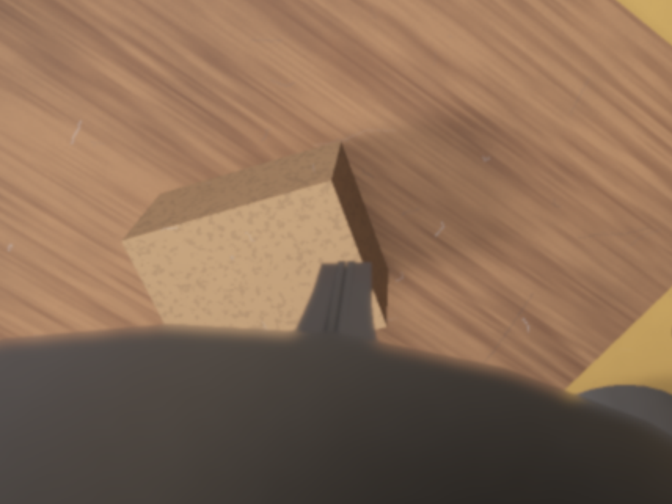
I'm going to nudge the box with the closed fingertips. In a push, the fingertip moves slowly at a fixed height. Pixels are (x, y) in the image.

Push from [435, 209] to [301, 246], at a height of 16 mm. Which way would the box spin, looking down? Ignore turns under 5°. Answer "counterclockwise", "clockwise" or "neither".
neither
